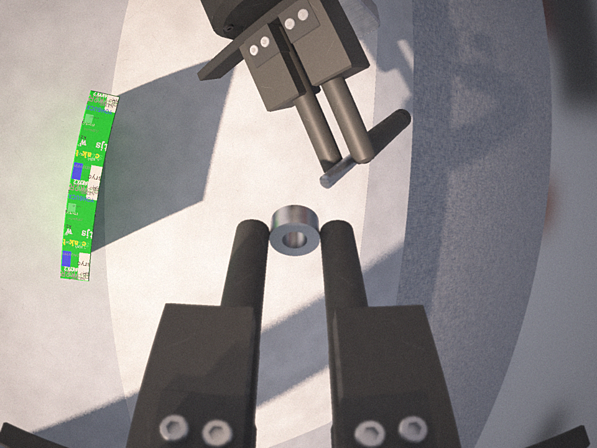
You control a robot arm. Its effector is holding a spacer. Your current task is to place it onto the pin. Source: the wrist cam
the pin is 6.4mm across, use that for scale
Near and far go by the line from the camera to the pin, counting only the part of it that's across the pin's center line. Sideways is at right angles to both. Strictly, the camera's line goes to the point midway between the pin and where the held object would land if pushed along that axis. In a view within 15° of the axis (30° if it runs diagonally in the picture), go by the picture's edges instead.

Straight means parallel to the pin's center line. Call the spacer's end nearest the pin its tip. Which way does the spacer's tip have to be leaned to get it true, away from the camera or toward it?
Toward
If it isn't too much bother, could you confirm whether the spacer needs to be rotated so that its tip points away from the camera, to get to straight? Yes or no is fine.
No
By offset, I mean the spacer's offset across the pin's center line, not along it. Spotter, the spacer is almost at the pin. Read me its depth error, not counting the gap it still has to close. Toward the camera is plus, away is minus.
+3.2 mm
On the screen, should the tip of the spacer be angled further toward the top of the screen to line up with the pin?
No
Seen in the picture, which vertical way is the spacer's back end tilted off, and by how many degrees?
Down, 31.2°
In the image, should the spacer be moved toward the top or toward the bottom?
Top
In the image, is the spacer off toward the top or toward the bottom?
Bottom
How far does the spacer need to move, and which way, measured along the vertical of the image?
3.6 mm toward the top
